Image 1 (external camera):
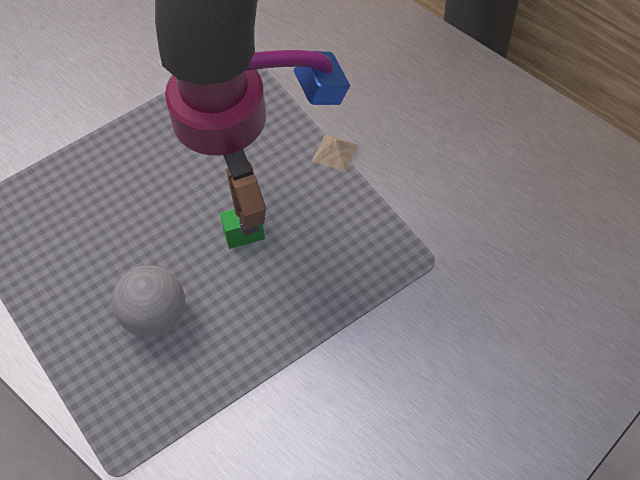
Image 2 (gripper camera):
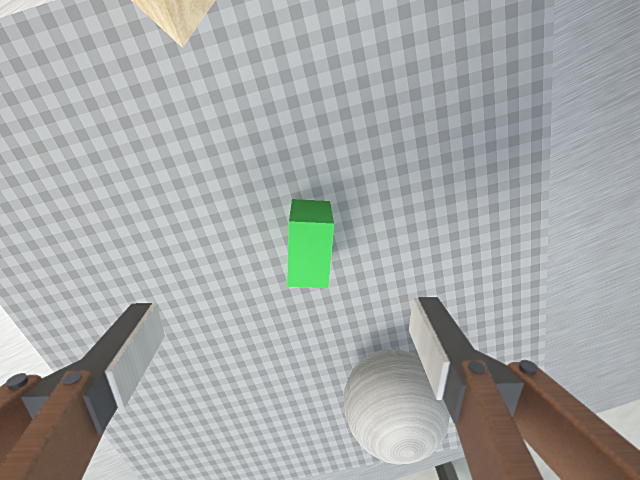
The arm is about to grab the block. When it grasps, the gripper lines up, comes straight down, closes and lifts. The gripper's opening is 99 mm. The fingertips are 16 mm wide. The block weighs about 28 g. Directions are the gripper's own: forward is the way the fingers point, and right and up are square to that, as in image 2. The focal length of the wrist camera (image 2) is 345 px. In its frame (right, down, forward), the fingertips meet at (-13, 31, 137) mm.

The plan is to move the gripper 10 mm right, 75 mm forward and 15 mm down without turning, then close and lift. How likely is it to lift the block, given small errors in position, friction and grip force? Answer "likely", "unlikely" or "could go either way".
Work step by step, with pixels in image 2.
Open fingertips: (229, 261) and (390, 258)
Their height above the table: 8 mm
Way in: clear.
The fingers overlap it by 27 mm from their tips.
Width at the pads: 22 mm
Once gripped, the pads press on it head-on.
Weight: about 28 g
Center of mass: (309, 242), 16 mm horizontally from the middle of where it's gripped
The pads can hold that.
Answer: likely

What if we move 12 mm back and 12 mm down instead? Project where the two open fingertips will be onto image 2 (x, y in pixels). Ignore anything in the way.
(155, 364) and (415, 357)

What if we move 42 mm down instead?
(180, 396) and (400, 389)
